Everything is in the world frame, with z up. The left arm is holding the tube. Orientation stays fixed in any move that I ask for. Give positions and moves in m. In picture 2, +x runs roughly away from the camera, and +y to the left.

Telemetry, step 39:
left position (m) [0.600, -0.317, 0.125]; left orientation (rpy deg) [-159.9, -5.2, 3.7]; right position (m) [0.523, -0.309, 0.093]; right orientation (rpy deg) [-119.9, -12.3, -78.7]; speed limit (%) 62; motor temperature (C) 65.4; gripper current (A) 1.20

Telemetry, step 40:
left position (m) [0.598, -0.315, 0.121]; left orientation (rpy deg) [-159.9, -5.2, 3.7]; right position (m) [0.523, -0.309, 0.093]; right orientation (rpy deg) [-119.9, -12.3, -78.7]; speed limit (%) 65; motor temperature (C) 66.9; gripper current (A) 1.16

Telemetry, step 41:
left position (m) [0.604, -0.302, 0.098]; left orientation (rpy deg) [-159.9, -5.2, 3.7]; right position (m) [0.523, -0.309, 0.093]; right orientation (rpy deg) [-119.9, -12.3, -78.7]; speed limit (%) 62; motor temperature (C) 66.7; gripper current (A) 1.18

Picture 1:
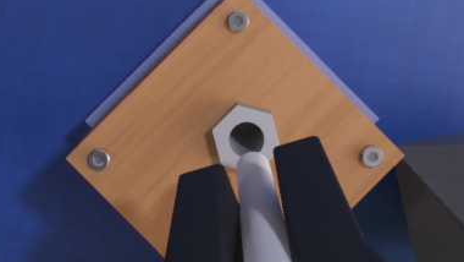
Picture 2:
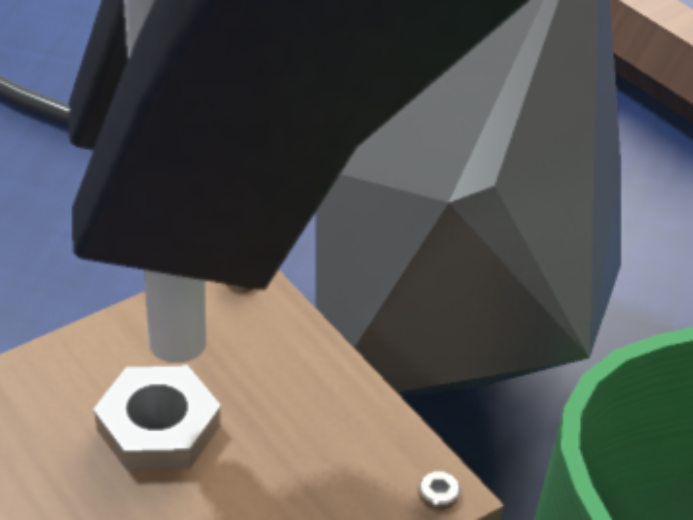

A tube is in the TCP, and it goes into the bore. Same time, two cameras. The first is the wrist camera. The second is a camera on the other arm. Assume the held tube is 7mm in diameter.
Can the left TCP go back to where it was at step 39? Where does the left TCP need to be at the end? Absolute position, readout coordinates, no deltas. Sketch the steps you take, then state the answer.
Now at [0.604, -0.302, 0.098]
Move by [-0.004, -0.015, 0.027]
x: 0.604 - 0.004 = 0.600
y: -0.302 - 0.015 = -0.317
z: 0.098 + 0.027 = 0.125
Final answer: [0.600, -0.317, 0.125]
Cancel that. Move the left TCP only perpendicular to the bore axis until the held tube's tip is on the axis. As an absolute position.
[0.604, -0.299, 0.098]
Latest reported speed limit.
62%
